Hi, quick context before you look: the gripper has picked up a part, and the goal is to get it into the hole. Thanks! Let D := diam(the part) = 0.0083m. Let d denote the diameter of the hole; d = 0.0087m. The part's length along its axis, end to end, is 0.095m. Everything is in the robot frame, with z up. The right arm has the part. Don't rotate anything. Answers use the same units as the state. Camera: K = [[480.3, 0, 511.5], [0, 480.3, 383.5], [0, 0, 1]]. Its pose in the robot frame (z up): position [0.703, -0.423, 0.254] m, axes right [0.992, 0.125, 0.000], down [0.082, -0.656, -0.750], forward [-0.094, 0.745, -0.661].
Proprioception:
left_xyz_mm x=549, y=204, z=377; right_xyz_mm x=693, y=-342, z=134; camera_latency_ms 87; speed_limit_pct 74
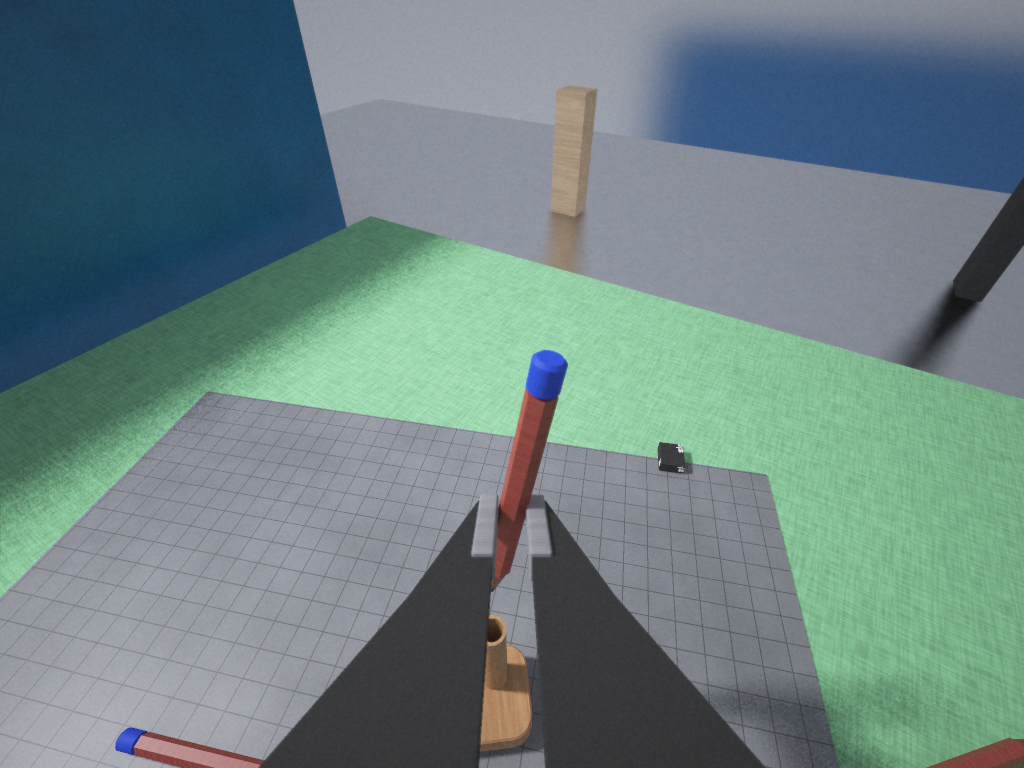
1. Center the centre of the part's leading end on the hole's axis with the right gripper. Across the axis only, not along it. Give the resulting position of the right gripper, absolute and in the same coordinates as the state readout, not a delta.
x=692, y=-342, z=134
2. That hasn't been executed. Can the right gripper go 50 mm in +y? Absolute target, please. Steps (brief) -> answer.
Now at x=693, y=-342, z=134
Move by x=0, y=50, z=0
x: 693 + 0 = 693
y: -342 + 50 = -292
z: 134 + 0 = 134
=> x=693, y=-292, z=134
